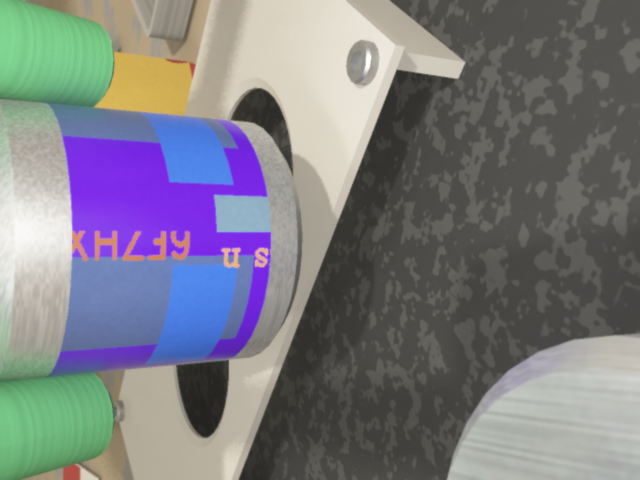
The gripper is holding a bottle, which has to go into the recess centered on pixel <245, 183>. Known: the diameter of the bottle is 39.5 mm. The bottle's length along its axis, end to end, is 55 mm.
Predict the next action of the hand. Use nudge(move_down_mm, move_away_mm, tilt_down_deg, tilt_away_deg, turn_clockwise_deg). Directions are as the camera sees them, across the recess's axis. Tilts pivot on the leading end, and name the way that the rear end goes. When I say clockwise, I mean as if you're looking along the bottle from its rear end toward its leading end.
nudge(-10.6, 31.2, 0, 3, 0)
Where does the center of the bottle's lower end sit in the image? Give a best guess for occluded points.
(249, 239)
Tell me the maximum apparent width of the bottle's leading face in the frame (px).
208 px
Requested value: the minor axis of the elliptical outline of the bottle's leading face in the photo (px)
94 px
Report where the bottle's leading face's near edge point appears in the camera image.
(302, 245)
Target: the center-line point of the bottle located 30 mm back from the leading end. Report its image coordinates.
(67, 239)
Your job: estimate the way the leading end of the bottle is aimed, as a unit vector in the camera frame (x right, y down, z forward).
[0.85, 0.00, 0.53]
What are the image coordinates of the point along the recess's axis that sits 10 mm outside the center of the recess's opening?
(201, 181)
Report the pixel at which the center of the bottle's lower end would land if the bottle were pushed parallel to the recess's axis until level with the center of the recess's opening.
(313, 240)
